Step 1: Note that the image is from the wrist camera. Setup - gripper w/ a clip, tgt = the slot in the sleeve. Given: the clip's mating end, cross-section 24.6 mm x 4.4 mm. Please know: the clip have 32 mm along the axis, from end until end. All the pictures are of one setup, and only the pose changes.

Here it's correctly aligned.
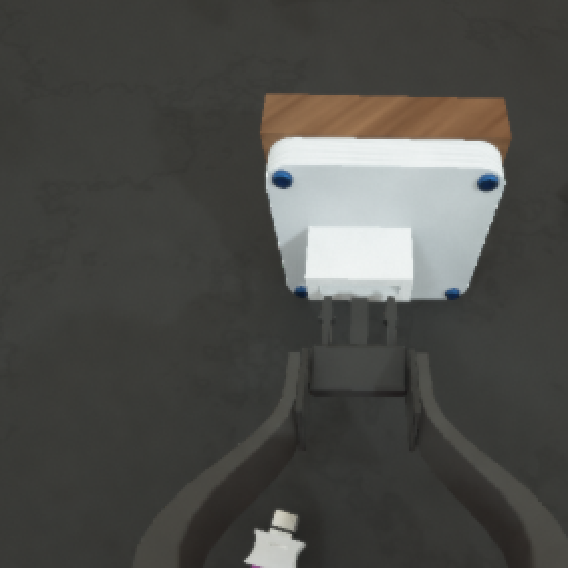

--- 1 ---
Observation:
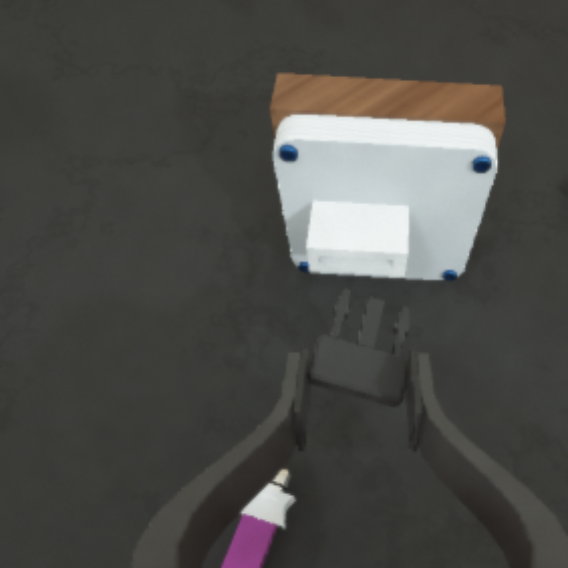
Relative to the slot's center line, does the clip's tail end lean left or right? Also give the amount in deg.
9 degrees left
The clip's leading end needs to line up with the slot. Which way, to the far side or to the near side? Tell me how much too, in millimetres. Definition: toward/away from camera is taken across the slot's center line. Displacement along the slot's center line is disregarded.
4.0 mm to the far side
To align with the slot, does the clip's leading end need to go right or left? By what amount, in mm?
7.1 mm left
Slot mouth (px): (357, 262)
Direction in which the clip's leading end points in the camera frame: [0.21, -0.86, 0.46]

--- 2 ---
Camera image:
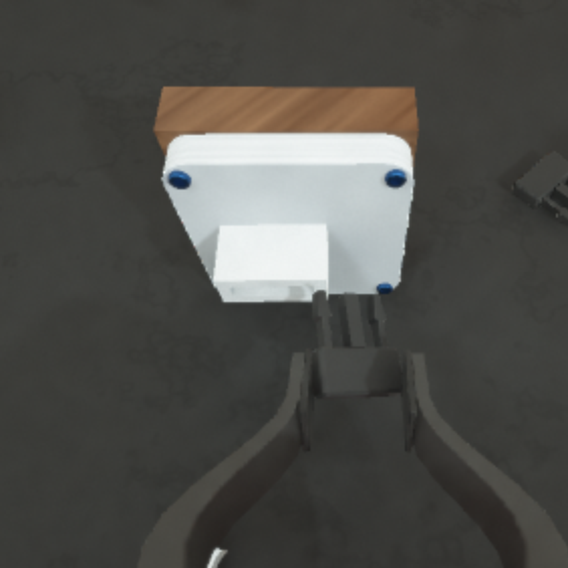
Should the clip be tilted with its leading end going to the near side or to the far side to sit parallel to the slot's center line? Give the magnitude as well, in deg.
9 degrees to the far side
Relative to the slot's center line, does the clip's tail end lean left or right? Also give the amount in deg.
8 degrees right
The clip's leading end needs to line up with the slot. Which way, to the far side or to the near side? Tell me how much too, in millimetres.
3.4 mm to the far side
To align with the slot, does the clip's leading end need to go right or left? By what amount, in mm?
22.8 mm left
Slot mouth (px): (273, 291)
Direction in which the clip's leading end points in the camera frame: [-0.15, -0.95, 0.27]

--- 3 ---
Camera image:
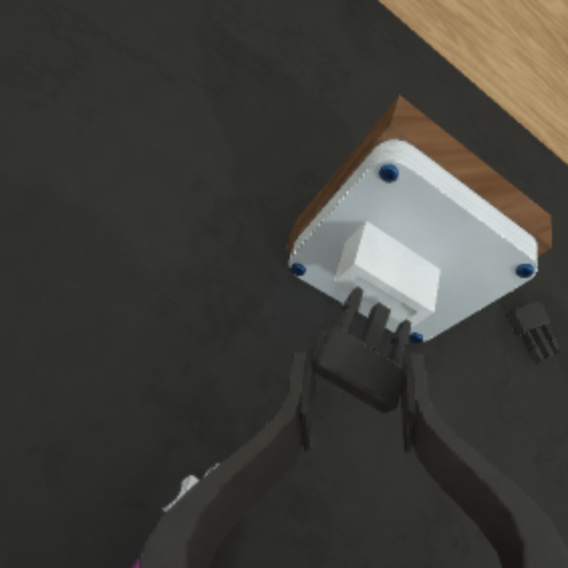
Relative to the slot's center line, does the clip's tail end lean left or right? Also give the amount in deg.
6 degrees left
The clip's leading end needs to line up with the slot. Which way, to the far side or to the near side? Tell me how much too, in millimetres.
5.3 mm to the far side
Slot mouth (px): (384, 297)
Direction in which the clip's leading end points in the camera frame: [0.28, -0.77, 0.57]

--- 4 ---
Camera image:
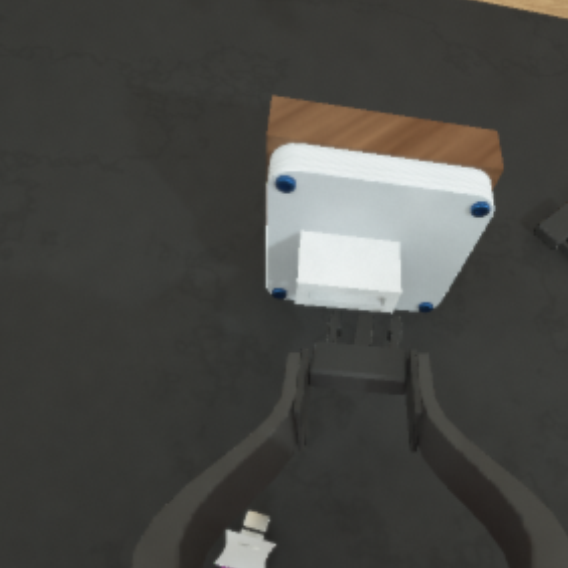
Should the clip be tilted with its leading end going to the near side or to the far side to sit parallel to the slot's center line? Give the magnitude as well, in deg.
24 degrees to the near side
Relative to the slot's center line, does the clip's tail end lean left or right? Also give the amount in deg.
6 degrees left
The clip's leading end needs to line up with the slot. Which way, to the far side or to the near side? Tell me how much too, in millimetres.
5.0 mm to the near side
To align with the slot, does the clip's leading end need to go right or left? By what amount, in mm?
6.6 mm left
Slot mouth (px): (347, 298)
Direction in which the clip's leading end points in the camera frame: [0.09, -0.61, 0.79]

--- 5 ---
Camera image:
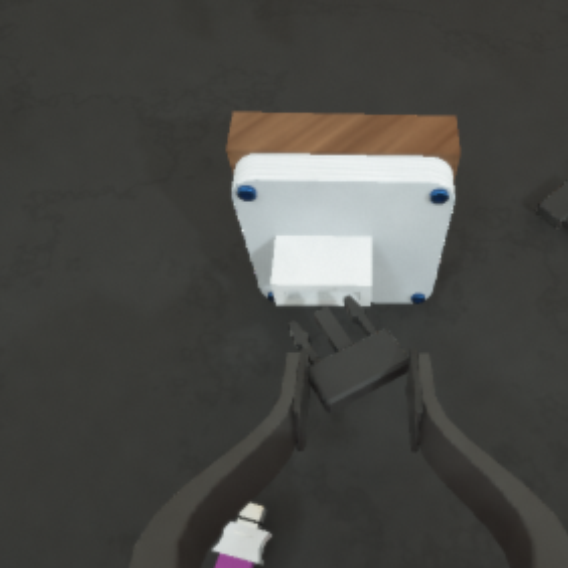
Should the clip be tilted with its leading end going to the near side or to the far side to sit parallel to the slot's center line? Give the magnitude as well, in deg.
11 degrees to the near side
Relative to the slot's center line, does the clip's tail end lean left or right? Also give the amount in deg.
30 degrees right
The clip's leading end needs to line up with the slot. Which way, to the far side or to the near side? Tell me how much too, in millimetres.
7.3 mm to the far side
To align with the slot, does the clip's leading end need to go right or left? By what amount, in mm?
0.5 mm right
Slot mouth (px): (322, 295)
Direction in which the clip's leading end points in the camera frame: [-0.51, -0.70, 0.50]

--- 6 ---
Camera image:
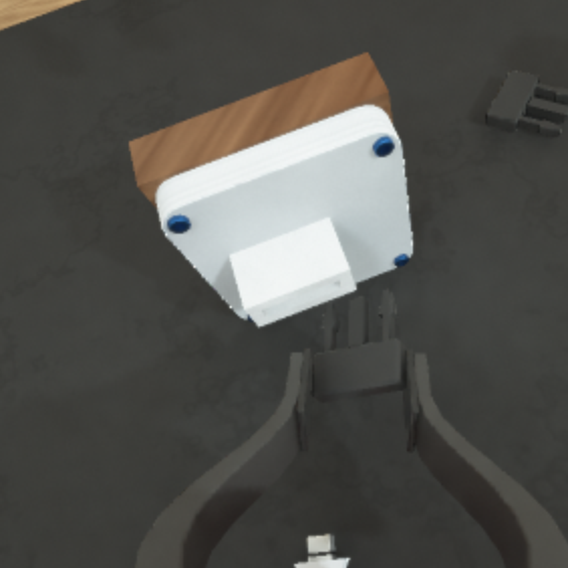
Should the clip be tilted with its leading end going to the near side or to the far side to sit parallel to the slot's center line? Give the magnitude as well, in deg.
4 degrees to the near side
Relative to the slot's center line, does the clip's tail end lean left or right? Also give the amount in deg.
19 degrees left
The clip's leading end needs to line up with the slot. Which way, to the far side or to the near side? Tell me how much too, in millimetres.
6.0 mm to the near side
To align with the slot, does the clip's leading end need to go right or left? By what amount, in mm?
16.5 mm left
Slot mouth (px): (302, 299)
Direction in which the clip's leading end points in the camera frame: [0.00, -0.88, 0.47]

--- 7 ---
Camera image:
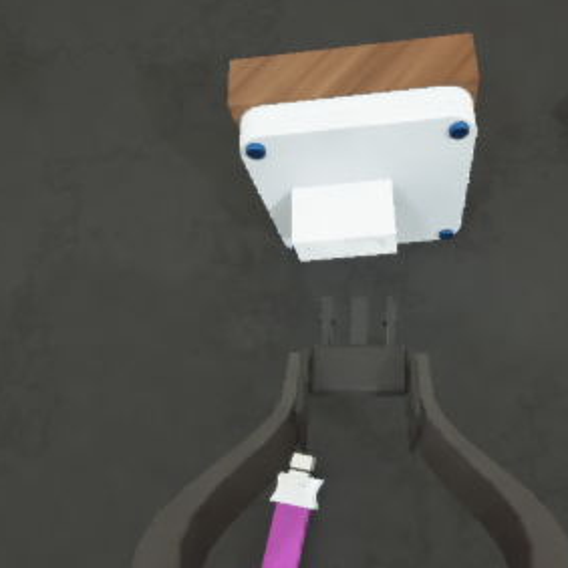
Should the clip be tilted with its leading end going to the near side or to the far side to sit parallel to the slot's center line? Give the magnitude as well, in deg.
9 degrees to the near side
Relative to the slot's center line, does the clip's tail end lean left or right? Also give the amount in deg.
3 degrees left
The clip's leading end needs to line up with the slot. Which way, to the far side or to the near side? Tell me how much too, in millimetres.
1.7 mm to the far side
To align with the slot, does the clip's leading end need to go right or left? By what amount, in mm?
3.4 mm left
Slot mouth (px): (346, 247)
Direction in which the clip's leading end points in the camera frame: [0.00, -0.88, 0.47]
